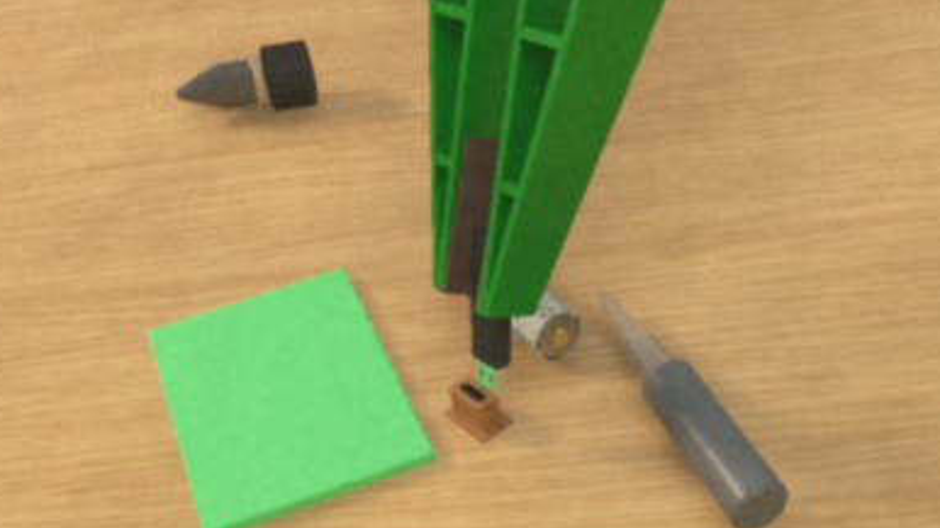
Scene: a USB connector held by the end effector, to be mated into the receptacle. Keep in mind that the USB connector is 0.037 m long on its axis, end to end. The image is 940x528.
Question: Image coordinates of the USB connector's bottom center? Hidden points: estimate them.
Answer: (490, 386)
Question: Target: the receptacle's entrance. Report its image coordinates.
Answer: (472, 392)
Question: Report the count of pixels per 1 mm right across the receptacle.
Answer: 4.0
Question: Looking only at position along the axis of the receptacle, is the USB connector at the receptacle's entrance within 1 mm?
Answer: no
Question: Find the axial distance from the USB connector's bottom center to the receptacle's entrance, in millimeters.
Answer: 5 mm
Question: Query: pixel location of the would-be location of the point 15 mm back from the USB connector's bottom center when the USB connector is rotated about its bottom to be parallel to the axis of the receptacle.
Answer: (480, 337)
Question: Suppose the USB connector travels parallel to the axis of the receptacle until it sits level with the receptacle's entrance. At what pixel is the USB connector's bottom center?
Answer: (493, 403)
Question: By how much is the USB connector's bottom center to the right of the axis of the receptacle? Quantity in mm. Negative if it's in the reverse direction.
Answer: 5
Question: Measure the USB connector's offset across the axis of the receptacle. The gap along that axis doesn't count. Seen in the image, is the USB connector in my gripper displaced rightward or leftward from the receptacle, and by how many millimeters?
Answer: Rightward, 5 mm
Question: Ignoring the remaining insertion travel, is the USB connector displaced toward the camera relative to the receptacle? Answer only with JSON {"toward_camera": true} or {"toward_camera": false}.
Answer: {"toward_camera": true}
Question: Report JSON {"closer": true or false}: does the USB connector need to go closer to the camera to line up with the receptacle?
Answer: {"closer": false}
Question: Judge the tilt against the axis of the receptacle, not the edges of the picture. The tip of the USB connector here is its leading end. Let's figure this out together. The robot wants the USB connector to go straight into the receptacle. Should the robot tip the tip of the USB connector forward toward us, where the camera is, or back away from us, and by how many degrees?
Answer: Back away from us, 13 degrees.
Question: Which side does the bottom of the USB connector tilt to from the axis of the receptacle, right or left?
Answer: left
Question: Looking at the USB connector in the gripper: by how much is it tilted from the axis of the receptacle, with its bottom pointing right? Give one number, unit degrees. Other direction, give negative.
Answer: -11
